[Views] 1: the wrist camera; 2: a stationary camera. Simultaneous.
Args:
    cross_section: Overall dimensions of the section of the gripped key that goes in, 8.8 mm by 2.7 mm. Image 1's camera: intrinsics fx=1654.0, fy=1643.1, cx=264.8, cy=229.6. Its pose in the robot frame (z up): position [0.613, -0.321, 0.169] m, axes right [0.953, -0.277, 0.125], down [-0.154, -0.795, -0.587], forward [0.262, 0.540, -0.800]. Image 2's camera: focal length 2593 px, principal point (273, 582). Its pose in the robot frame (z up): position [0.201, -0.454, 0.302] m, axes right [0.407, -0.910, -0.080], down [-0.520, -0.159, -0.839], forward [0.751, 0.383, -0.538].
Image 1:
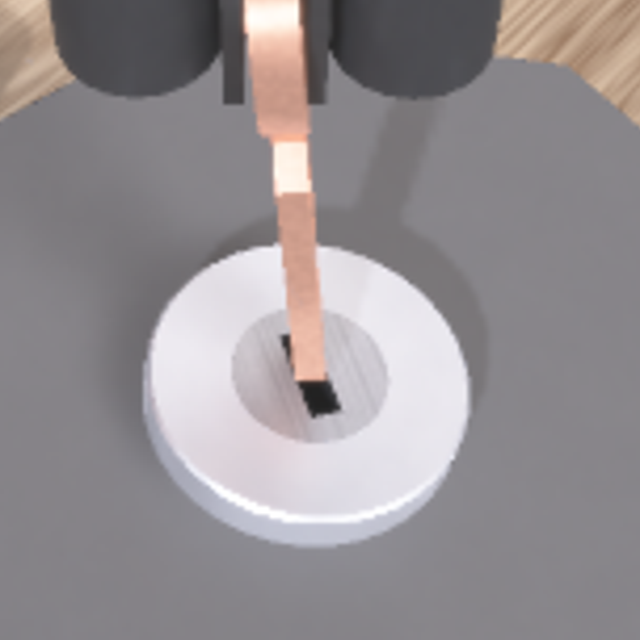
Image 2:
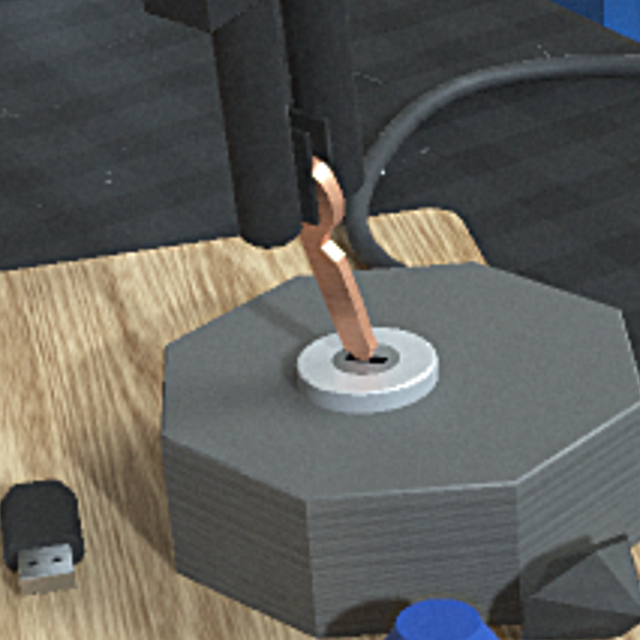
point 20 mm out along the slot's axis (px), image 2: (360, 275)
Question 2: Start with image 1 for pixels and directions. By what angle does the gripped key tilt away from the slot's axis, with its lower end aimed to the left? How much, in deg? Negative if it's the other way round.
-14
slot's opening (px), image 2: (366, 359)
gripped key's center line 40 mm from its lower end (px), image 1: (278, 21)
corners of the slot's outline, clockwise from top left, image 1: (278, 336), (309, 329), (342, 411), (311, 418)
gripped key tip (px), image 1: (311, 370)
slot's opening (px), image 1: (310, 373)
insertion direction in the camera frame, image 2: [0.08, 0.84, 0.54]
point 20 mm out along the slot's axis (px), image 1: (345, 249)
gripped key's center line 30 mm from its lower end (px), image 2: (320, 239)
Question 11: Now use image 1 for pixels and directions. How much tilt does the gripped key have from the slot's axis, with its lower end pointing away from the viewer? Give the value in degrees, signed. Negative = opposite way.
-7
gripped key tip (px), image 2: (366, 356)
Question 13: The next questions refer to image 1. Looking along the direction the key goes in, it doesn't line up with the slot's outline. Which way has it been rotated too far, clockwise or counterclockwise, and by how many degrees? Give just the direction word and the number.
clockwise 19
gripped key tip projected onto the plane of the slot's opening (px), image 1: (310, 373)
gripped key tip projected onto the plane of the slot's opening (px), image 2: (366, 359)
